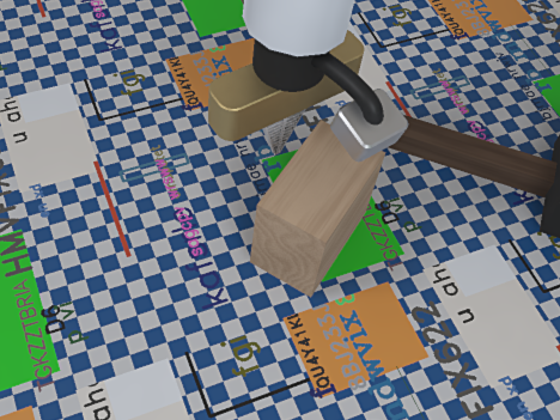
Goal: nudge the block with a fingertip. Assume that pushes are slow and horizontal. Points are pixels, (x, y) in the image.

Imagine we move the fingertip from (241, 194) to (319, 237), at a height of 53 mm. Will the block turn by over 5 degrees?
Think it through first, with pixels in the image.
In the image, it goes mostly right.
The center of mass is at (315, 208). Projected to the push's height, it's at (317, 200).
The push's line passes below the center of mass.
Pushing right, below the center of mass, turns it counterclockwise.
Answer: Yes
